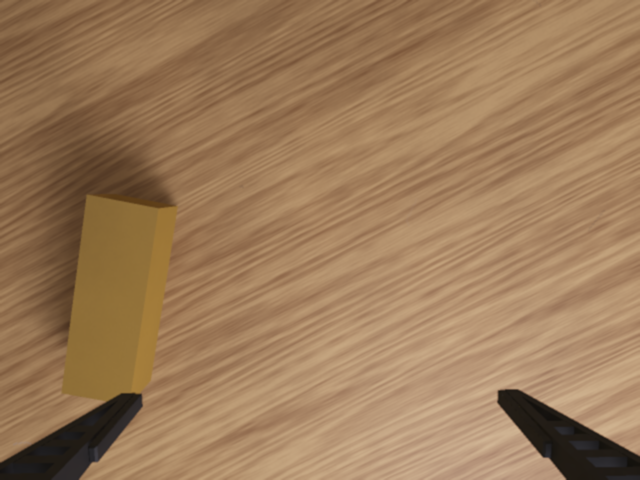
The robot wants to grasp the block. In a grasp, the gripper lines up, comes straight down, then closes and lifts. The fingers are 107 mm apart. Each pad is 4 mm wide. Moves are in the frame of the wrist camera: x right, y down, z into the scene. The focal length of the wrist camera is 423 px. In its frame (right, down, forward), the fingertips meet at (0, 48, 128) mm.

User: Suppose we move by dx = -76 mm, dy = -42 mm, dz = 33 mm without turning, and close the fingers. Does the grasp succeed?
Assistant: Yes
